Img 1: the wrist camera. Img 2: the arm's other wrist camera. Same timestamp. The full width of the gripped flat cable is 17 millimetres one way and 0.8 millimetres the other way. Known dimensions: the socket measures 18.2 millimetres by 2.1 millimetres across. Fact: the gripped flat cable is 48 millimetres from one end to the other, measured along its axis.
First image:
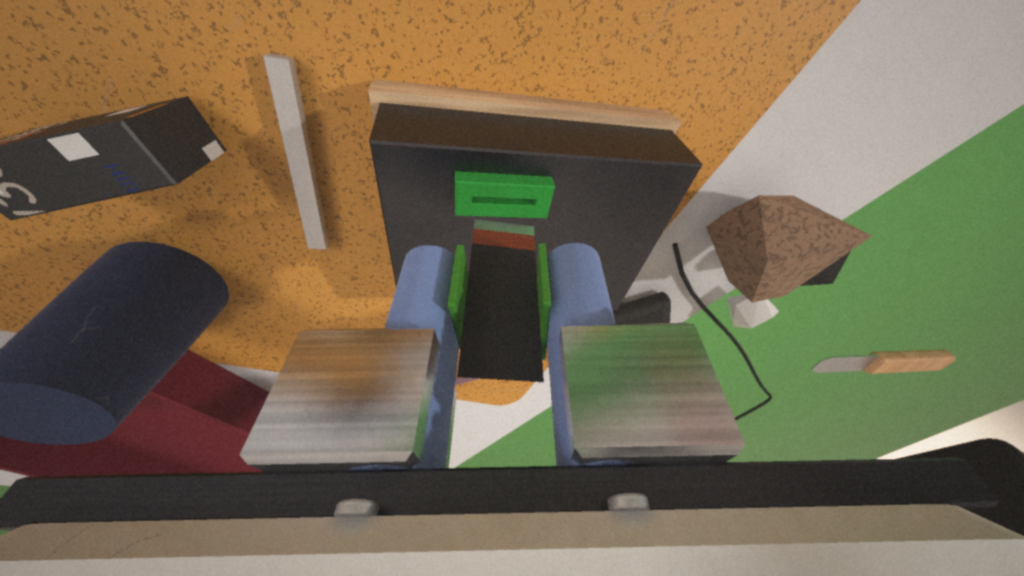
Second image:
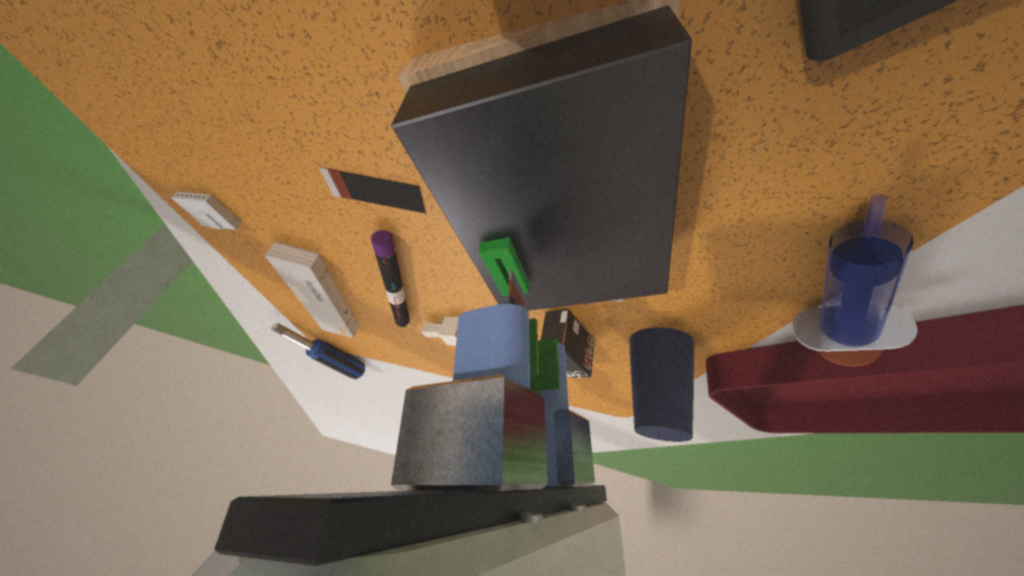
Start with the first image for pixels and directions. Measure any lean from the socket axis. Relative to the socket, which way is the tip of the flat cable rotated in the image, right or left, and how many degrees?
Right, 7 degrees
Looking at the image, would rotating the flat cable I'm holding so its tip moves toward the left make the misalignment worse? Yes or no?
No
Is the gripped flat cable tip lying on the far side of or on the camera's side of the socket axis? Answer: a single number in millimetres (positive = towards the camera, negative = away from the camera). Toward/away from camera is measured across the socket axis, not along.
-5
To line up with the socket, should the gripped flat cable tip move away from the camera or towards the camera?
towards
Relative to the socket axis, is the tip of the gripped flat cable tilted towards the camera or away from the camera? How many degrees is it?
2° away
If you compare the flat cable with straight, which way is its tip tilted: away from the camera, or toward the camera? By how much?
Away from the camera, 2 degrees
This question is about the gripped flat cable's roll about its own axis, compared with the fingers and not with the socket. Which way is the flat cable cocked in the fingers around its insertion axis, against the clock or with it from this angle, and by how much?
With the clock, 10°
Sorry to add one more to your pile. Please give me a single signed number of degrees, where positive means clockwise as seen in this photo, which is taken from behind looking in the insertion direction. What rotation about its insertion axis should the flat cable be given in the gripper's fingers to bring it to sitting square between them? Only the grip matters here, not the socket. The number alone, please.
-10
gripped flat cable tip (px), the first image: (504, 224)
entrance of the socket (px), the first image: (504, 201)
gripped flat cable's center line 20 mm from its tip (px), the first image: (503, 275)
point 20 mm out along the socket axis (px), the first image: (513, 250)
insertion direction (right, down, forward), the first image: [-0.14, -0.76, 0.64]
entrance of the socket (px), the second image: (505, 274)
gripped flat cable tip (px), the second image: (516, 281)
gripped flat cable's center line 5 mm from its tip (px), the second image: (516, 293)
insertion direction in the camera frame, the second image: [0.03, -0.80, 0.59]
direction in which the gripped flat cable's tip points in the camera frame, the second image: [0.00, -0.87, 0.49]
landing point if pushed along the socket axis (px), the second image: (517, 272)
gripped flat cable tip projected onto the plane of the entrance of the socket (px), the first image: (502, 215)
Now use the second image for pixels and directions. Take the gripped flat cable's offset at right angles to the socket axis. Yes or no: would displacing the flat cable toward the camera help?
No
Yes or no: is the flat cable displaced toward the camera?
Yes
